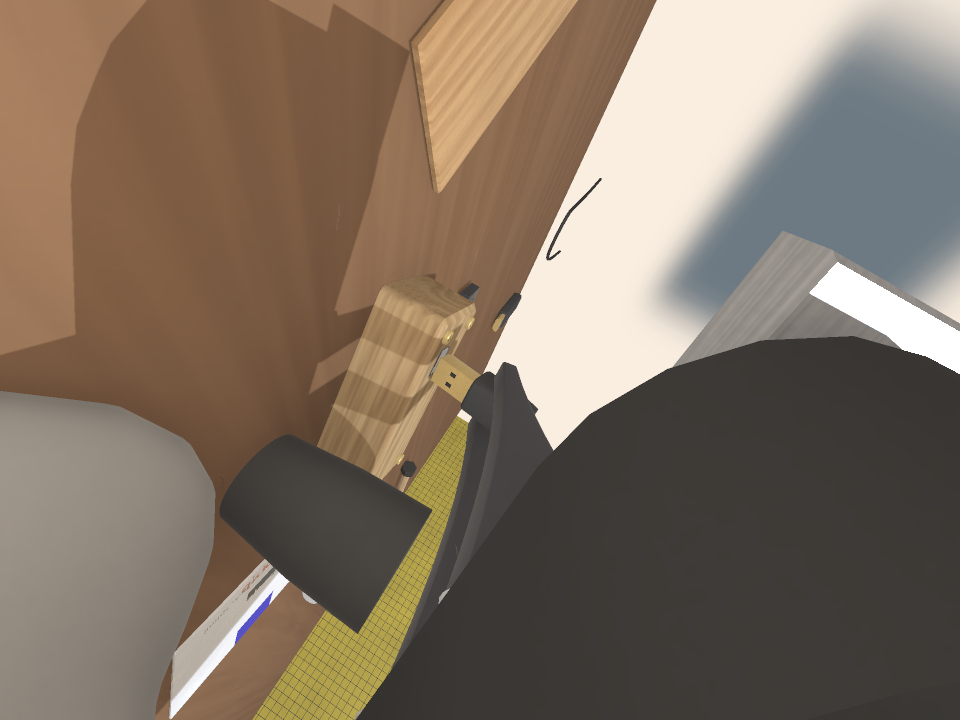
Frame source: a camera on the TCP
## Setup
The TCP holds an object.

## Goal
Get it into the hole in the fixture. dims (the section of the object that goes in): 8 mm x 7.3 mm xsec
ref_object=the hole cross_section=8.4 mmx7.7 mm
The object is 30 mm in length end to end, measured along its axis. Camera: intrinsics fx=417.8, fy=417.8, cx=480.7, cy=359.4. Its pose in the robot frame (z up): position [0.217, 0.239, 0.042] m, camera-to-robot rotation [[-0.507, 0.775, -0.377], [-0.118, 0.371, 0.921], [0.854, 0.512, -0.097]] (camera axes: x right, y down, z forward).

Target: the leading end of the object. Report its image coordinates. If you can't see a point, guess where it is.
[441, 365]
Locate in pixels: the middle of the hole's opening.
[440, 359]
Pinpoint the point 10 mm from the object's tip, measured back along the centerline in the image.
[468, 384]
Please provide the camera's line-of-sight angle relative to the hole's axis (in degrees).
79.7
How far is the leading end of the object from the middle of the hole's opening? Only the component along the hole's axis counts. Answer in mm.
1.6 mm
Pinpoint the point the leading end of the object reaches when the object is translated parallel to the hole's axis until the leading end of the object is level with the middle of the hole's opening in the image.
[437, 362]
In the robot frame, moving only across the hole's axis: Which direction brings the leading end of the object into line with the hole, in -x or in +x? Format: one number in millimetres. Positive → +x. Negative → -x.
-1.8
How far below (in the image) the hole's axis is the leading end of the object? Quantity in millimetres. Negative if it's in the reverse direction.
+1.1
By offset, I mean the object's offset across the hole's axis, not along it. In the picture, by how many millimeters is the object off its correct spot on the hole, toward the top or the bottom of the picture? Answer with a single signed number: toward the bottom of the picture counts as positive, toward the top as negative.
+1.1 mm
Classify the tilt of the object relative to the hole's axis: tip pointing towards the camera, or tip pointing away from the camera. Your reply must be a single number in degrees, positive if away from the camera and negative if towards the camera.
+8.2
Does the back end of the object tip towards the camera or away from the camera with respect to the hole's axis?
towards
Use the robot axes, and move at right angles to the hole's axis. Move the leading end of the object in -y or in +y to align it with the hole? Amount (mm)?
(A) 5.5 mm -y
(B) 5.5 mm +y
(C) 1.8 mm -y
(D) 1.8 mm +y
D
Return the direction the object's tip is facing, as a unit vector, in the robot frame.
[-0.12, 0.11, -0.99]
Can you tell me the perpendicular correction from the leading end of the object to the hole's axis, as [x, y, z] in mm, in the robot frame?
[-1.8, 1.8, 0.0]
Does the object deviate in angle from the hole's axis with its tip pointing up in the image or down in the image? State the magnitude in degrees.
4.4 deg up
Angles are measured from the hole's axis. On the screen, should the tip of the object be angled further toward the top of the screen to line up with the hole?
No
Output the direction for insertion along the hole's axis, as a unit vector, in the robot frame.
[0.00, 0.00, -1.00]
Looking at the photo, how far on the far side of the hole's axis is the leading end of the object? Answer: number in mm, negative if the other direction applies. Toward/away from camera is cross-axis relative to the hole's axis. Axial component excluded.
-2.3
